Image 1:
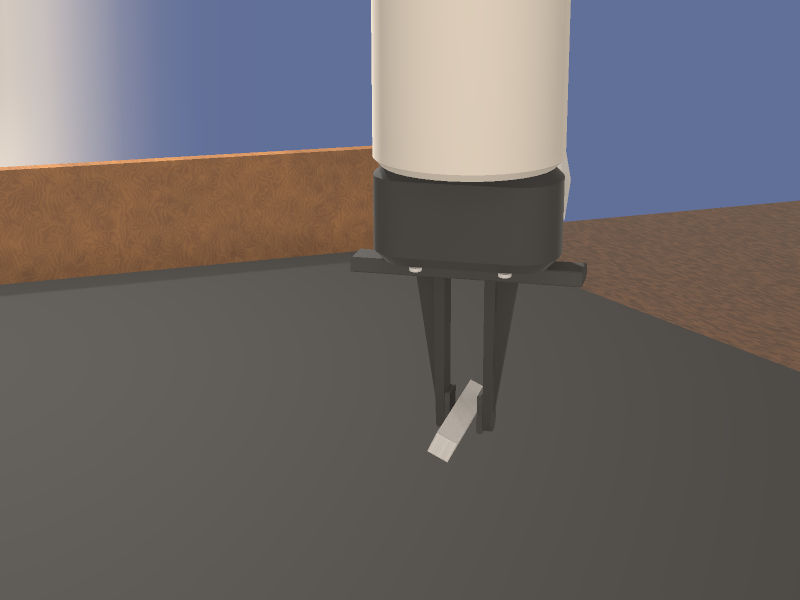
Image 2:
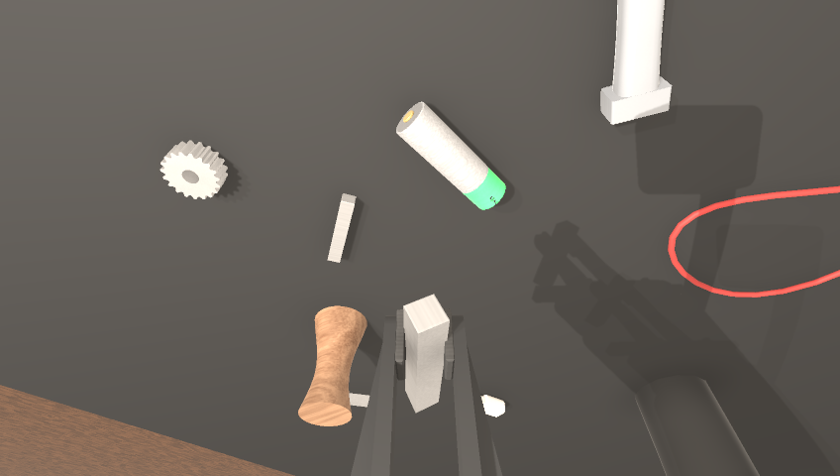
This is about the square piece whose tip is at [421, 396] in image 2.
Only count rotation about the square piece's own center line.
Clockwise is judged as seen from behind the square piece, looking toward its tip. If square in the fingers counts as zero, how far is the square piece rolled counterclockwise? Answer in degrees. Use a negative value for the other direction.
+25.4
